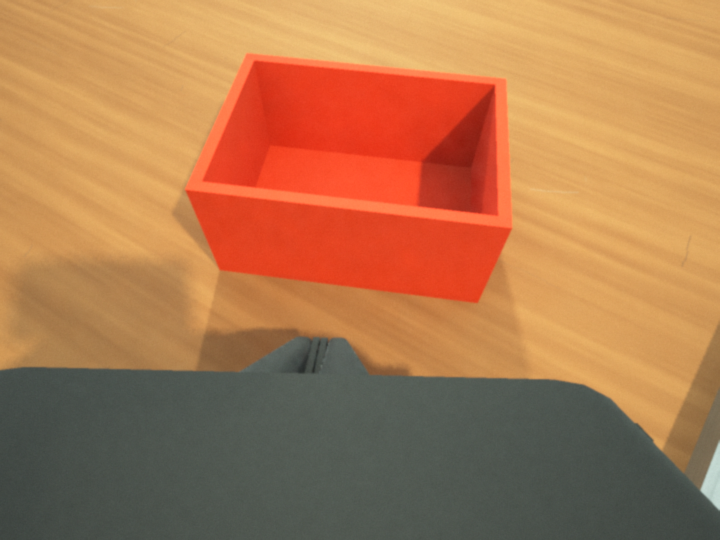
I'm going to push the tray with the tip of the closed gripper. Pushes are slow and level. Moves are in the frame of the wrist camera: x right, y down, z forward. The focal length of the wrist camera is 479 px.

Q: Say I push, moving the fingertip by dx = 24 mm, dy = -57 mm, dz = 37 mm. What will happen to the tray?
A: It slides, and turns counterclockwise by about 20° (seen from above).

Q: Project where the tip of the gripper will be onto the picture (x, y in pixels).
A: (398, 175)

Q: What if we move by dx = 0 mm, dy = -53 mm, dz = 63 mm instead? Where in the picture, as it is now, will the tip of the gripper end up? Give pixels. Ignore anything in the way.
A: (333, 198)

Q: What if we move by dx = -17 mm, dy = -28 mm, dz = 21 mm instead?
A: (272, 256)

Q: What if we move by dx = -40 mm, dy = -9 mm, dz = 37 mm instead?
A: (214, 311)

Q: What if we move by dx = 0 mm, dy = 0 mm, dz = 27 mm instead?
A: (327, 341)

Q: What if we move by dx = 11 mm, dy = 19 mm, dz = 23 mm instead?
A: (361, 403)

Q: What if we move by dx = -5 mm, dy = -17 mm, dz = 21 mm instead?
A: (311, 290)
